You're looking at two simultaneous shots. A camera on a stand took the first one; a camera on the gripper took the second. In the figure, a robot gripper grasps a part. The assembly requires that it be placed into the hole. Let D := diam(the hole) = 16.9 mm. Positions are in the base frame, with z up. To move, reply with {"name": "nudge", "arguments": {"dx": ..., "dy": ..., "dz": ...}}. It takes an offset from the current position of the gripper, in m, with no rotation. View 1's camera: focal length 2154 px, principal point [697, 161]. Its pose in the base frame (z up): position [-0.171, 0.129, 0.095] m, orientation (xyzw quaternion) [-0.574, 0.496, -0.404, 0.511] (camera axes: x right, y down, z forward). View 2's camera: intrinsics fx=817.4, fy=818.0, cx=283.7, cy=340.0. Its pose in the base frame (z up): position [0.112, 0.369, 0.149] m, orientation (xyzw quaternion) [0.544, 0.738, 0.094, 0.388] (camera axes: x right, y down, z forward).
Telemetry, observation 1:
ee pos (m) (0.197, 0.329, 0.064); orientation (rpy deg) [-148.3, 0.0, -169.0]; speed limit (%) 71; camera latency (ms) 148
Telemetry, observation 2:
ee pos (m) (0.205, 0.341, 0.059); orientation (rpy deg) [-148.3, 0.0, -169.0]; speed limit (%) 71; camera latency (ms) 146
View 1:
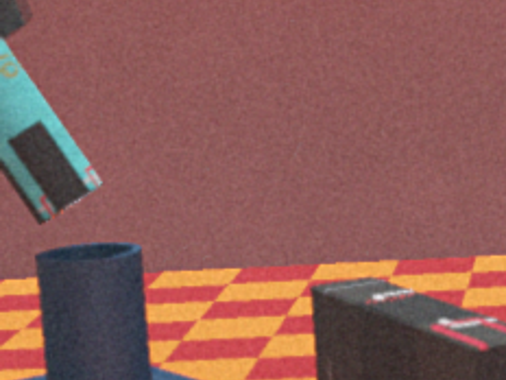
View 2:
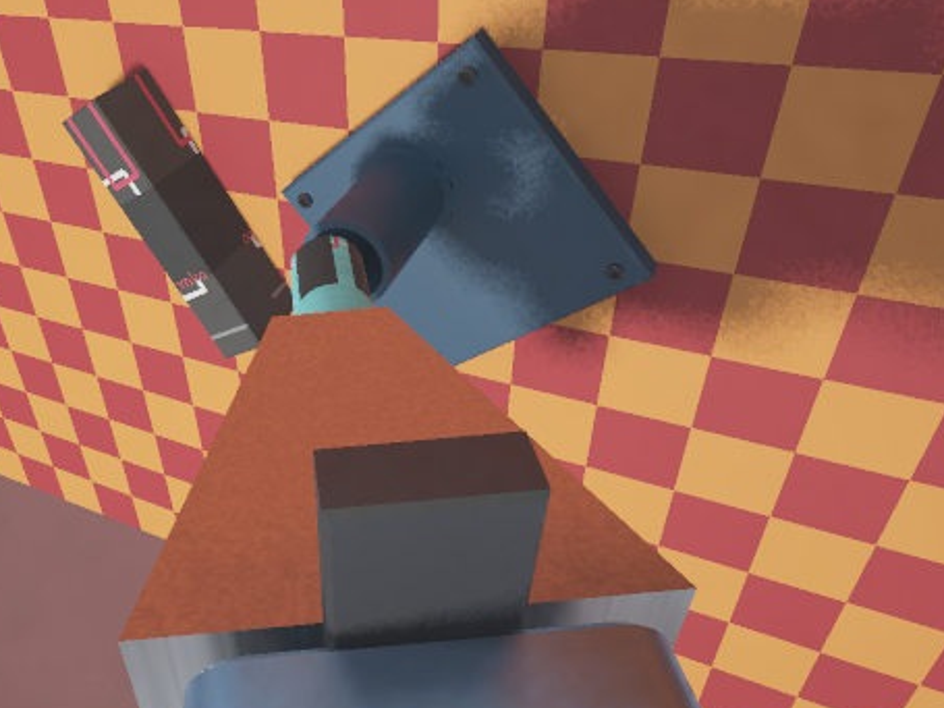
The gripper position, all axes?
(0.205, 0.341, 0.059)
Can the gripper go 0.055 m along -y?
{"name": "nudge", "arguments": {"dx": 0.000, "dy": -0.055, "dz": 0.000}}
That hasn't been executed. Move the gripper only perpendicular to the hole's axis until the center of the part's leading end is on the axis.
{"name": "nudge", "arguments": {"dx": 0.006, "dy": 0.000, "dz": 0.000}}
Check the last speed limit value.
71%
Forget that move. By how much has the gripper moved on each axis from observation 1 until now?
(0.008, 0.012, -0.005)
